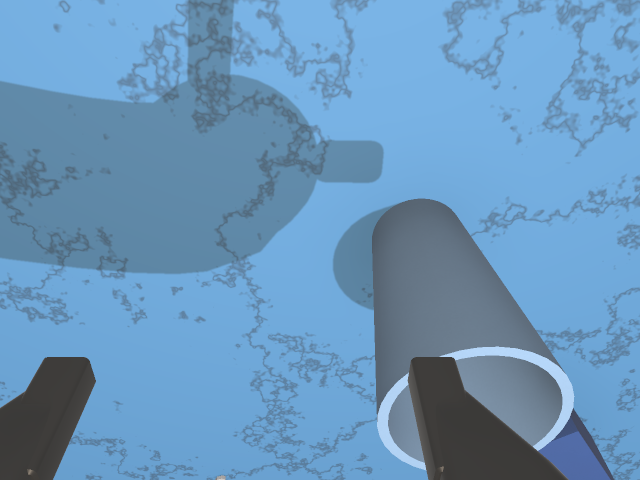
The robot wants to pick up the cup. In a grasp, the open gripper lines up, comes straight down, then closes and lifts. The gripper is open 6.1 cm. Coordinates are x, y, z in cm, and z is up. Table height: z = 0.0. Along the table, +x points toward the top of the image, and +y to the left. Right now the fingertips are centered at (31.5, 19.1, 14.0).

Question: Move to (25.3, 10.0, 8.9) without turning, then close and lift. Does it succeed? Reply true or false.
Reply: true
